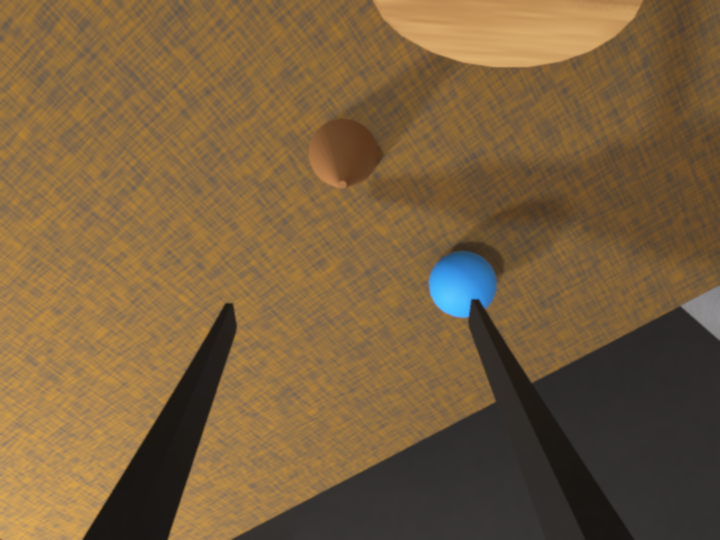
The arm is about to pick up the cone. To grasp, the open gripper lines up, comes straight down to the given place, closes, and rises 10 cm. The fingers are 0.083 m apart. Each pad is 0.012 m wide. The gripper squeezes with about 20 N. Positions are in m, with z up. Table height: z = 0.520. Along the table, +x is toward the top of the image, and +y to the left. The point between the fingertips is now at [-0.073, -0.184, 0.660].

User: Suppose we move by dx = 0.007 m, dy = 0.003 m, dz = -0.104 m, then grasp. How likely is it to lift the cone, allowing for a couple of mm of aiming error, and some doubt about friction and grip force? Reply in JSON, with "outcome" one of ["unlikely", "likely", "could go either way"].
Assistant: {"outcome": "unlikely"}
